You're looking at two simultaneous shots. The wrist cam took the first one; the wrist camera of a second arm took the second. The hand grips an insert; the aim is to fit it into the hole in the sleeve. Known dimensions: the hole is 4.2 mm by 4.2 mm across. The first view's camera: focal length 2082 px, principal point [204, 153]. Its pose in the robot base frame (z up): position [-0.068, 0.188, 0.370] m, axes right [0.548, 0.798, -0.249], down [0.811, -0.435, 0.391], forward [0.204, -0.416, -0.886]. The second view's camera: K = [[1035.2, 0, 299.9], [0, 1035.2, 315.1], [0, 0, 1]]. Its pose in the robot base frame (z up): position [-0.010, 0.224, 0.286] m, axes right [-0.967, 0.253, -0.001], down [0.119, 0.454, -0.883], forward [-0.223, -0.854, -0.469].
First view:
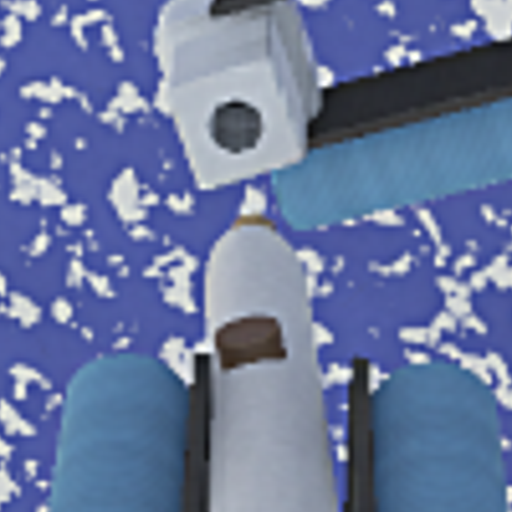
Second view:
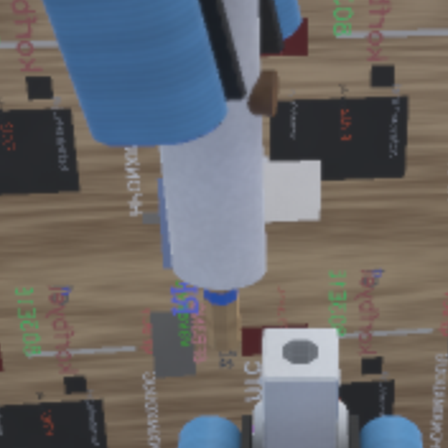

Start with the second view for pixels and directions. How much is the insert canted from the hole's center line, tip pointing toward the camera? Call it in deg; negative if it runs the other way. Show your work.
If it were straight, the insert would be seen about 47° from end-on
It's seen about 45° from end-on
Its tail end leans 47 - 45 = 2° toward the camera, so its tip points away from the camera
=> -2
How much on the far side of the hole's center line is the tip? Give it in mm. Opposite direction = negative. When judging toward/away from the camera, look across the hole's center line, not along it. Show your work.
The second view: tip at [224, 340], hole at [300, 351]
The first view: tip at [253, 234], hole at [235, 126]
Let g be the gap along the axis, d the offset away from the second view's camera, and s the offset to the right in the second view
s ≈ -8.7 mm
In the second view it looks 1.2 mm out along the axis: 0.72 g + 0.69 d + 0.03 s = 1.2
In the first view it looks 1.7 mm across the axis (right is positive): -0.91 d - 0.41 s = 1.7
Solving: g = 0.1 mm, d = 2.1 mm
=> 2.1
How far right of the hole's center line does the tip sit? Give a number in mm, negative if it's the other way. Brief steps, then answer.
Tip at [224, 340], hole at [300, 351]
Gap along the axis ≈ 0.2 mm
Pushed straight in, it lands at [224, 342]
Its miss has a component of 75.2 px left
Scale that way ≈ 8.64 px/mm
Offset = 75.2 / 8.64 = 8.7 mm
=> -8.7
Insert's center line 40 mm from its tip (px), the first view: [270, 470]
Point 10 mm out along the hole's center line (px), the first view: [234, 170]
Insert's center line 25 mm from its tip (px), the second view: [212, 163]
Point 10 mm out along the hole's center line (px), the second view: [300, 285]
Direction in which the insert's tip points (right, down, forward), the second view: [0.00, 0.72, 0.69]
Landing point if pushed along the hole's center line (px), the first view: [253, 233]
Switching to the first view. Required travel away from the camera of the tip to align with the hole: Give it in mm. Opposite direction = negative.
-8.8
